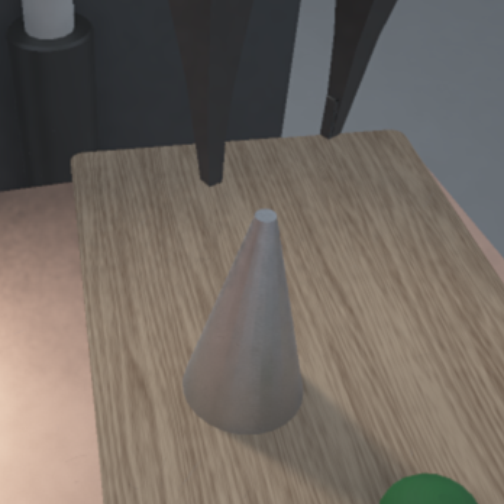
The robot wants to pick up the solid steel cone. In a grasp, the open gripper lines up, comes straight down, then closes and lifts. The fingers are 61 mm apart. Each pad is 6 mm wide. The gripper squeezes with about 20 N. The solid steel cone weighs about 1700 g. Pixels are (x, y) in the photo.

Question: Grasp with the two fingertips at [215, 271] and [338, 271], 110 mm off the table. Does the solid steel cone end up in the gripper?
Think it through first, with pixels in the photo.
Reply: Way in: clear.
Between the pads: nothing. They close 3 mm to the side of it.
Answer: No.
